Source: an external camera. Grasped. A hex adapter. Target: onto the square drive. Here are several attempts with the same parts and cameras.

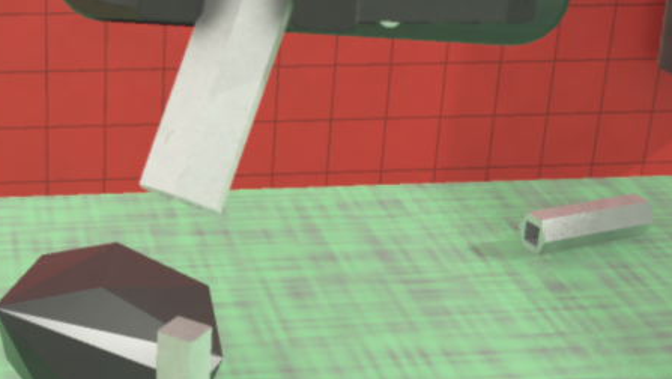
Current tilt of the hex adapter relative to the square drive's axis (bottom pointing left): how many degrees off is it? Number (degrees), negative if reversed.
17
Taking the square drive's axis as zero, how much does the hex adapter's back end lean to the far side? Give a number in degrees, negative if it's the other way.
25

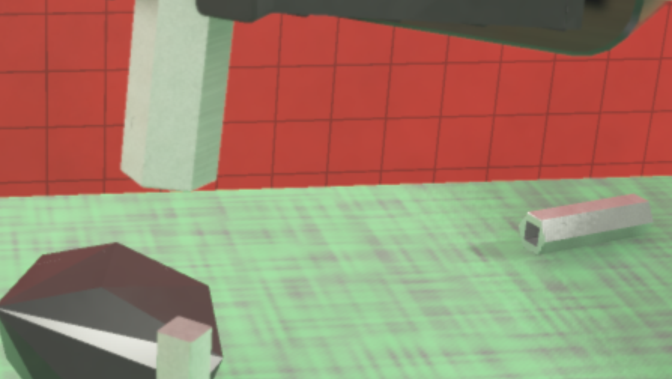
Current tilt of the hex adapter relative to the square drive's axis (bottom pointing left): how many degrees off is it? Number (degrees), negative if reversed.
4
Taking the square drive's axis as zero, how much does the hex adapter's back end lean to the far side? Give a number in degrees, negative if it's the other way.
2

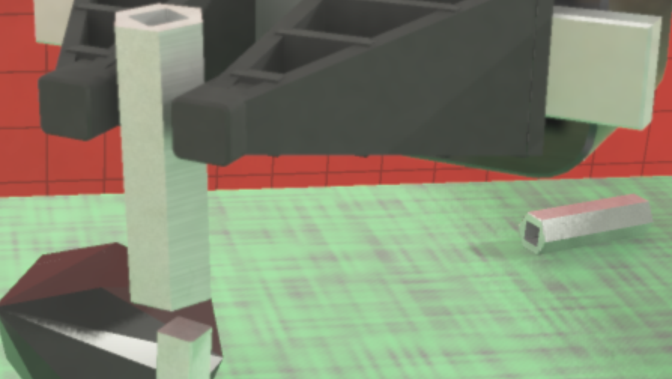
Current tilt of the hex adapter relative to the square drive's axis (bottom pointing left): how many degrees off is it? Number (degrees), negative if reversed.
-4
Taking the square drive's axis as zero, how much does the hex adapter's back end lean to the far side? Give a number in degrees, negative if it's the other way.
-1

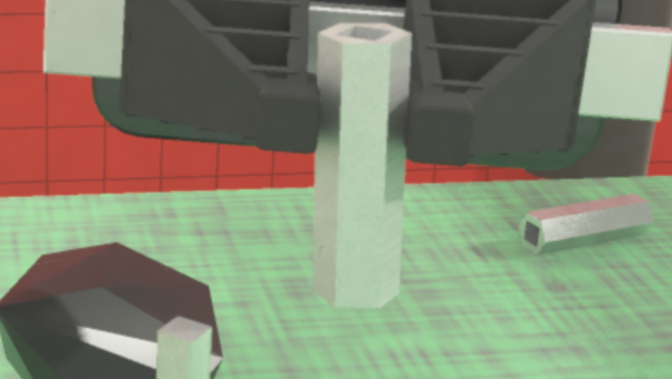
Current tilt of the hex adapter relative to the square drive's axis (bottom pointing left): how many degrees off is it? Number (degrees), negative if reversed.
-2
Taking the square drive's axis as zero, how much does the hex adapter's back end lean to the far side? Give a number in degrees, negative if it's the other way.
1

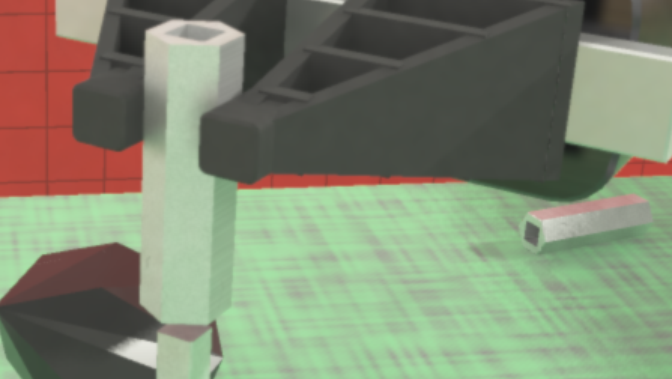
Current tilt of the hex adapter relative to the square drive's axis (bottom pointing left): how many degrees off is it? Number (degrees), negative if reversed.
0
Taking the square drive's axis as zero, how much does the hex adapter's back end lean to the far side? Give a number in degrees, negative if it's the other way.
0

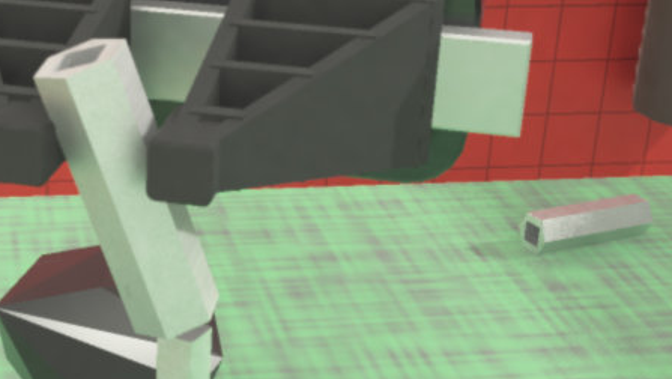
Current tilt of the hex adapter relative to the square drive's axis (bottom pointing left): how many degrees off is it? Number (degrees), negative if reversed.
-20
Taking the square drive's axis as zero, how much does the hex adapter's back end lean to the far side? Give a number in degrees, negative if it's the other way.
-2

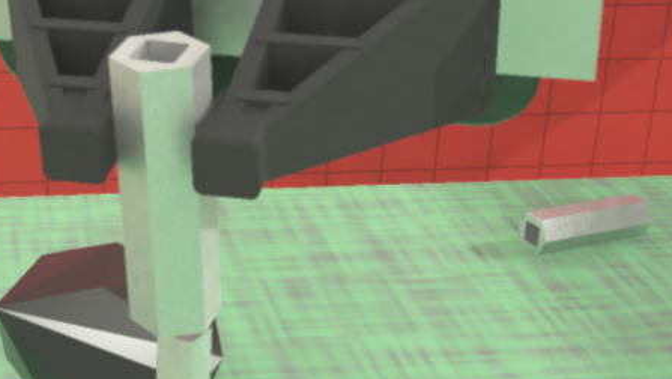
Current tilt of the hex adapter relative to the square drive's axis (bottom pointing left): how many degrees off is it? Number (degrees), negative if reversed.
-5
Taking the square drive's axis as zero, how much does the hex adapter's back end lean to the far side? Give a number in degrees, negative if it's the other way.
-7

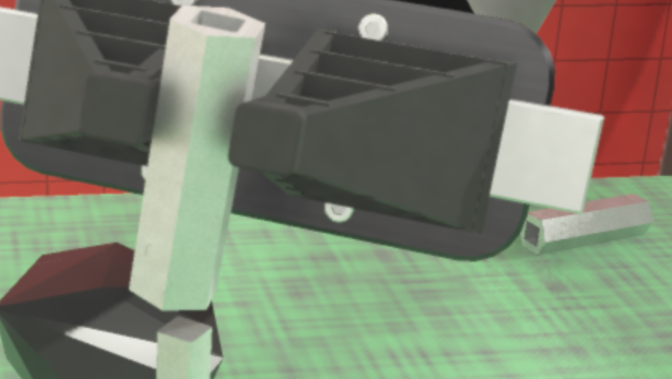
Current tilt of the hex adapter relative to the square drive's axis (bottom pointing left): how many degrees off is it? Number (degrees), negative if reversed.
7
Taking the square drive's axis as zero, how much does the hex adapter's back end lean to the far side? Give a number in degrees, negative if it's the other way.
-3
